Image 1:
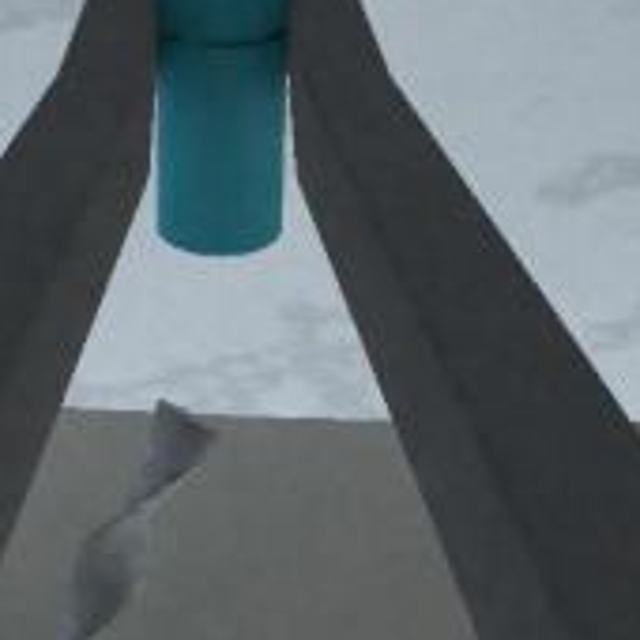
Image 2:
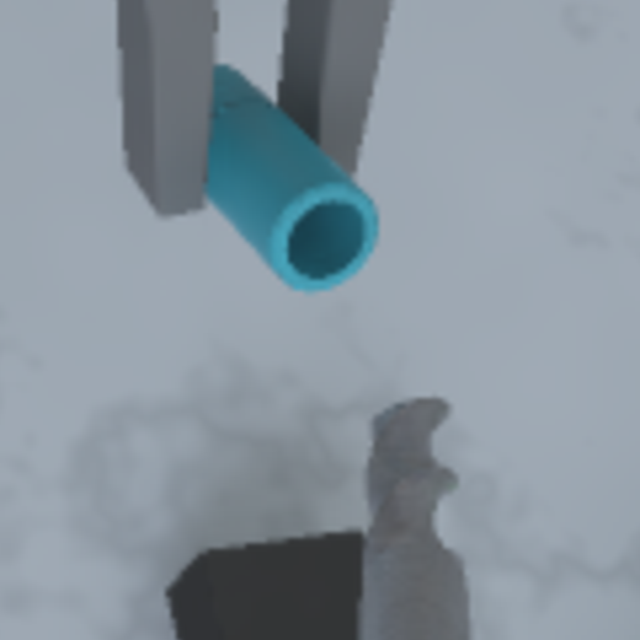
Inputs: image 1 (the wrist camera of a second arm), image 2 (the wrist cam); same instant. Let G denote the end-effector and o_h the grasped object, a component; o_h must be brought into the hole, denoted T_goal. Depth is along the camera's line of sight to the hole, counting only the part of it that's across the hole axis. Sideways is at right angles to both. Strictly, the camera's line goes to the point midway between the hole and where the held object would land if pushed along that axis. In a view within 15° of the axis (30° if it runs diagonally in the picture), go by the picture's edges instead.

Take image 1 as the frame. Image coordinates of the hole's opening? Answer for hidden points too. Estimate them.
(219, 232)

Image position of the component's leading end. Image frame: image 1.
(191, 416)

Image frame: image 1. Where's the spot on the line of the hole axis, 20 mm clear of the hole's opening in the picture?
(216, 416)

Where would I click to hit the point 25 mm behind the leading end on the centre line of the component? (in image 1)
(83, 618)

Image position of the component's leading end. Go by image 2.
(410, 418)

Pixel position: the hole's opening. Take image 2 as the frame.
(326, 240)

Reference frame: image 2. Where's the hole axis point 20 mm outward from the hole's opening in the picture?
(422, 340)

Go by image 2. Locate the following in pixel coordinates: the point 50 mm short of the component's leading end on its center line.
(415, 635)

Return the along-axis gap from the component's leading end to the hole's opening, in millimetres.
23 mm

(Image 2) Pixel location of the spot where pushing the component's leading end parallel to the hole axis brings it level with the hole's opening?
(301, 296)

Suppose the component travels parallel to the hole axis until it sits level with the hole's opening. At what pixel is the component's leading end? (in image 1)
(193, 207)

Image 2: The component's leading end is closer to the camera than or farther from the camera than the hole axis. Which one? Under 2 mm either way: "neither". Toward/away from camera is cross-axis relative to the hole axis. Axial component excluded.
farther

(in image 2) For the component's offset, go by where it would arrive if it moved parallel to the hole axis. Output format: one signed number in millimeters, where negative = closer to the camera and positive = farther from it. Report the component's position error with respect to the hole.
3

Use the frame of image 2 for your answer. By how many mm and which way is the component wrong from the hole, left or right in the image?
5 mm left

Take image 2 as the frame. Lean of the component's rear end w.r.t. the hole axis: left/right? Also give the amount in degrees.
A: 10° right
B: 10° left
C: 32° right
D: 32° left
B

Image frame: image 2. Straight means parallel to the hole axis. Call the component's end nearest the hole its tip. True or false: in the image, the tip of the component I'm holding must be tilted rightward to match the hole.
False

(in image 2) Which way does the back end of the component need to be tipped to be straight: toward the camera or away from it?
The back end needs to be tipped away from the camera.

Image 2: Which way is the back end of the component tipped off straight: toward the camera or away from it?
The back end is tipped toward the camera.

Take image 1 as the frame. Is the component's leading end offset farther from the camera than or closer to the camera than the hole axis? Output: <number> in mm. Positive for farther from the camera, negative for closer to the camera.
+6

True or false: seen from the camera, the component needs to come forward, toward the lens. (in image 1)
True
